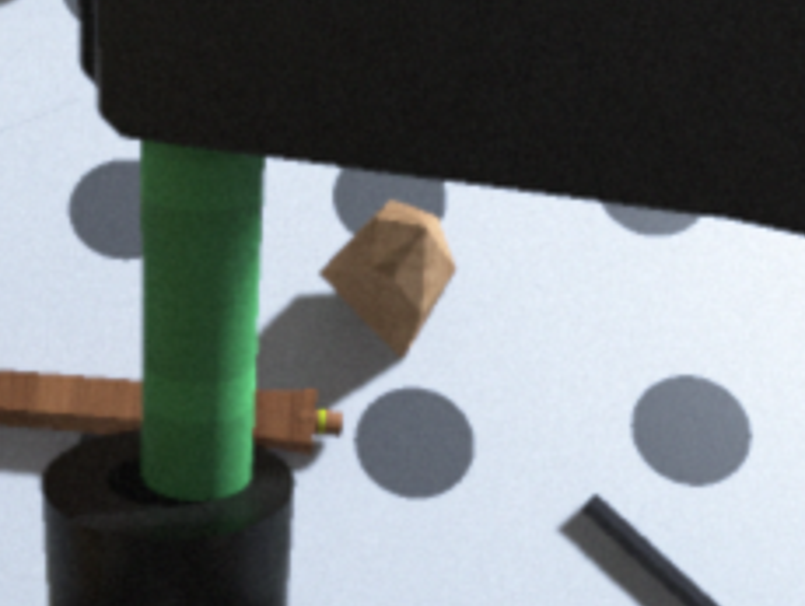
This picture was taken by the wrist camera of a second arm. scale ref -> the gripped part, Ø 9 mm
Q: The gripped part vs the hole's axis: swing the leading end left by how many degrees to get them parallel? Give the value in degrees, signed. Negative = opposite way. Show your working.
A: Leading end at [196, 473]
20 mm back along its center line: [201, 235]
If it were straight, that would be at [199, 231]
The difference has a component of 1.8 px right
At about 13.35 px/mm, that's 1.8 / 13.35 = 0.1 mm
Its rear end leans asin(0.1 / 20) = 0° that way
Final answer: 0
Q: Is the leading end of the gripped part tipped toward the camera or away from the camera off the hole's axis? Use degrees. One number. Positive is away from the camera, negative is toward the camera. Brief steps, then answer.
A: Leading end at [196, 473]
20 mm back along its center line: [201, 235]
If it were straight, that would be at [199, 231]
The difference has a component of 3.5 px toward the camera
At about 3.82 px/mm, that's 3.5 / 3.82 = 0.9 mm
Its rear end leans asin(0.9 / 20) = 3° that way, so its leading end points away from the camera
Final answer: +3
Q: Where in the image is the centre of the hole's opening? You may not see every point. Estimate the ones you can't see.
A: [167, 479]
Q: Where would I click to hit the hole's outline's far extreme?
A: [168, 453]
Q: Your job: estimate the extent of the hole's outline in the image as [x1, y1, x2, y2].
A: [106, 453, 228, 506]
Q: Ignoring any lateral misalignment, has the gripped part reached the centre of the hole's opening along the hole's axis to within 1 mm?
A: Yes
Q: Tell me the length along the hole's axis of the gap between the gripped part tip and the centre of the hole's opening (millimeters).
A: 0.4
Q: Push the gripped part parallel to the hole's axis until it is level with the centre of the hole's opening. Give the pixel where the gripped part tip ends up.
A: [196, 477]
